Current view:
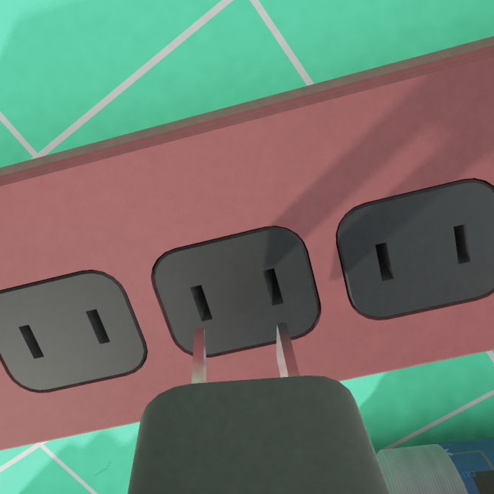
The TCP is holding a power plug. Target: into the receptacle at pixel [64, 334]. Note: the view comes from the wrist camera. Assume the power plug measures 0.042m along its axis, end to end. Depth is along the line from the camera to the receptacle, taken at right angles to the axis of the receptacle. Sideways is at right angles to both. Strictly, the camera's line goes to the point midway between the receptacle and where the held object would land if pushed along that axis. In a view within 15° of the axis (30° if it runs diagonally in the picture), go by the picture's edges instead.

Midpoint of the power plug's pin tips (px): (241, 340)
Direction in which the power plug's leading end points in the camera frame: [-0.10, -0.41, 0.91]
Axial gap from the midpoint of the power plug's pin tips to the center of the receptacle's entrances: 7.6 mm
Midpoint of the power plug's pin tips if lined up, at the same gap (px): (45, 359)
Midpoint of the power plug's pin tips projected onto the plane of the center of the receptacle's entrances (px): (243, 315)
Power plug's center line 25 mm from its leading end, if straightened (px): (227, 469)
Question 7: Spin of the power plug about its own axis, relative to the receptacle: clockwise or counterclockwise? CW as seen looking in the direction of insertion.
Clockwise
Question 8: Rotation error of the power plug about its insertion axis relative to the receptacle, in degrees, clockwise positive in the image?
+14
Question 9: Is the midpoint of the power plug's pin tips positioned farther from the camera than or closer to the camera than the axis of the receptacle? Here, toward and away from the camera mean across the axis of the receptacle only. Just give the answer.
Closer
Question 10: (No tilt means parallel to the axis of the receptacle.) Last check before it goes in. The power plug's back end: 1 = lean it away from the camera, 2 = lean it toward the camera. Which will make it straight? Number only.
2
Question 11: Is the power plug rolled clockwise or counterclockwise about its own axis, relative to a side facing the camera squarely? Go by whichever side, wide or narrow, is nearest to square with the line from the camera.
Clockwise
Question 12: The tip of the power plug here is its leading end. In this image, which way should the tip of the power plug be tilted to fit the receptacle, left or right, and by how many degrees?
Right, 8 degrees
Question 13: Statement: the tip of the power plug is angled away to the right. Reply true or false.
false
